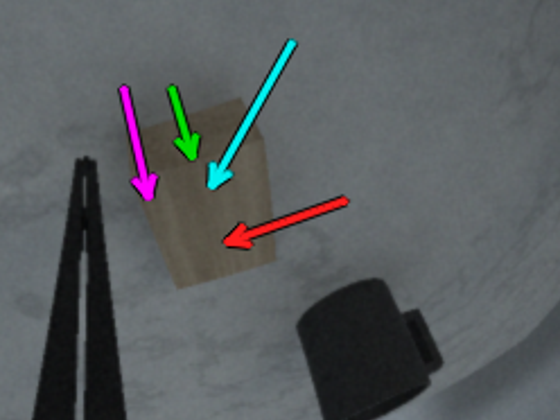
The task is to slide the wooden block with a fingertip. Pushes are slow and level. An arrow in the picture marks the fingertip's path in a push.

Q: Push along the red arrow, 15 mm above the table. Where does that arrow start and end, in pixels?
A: From (344, 200) to (228, 241)

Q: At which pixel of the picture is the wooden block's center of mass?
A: (208, 203)

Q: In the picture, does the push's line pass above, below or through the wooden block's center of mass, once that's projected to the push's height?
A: Below it

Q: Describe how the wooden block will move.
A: It slides, and turns clockwise by about 25° (seen from above).
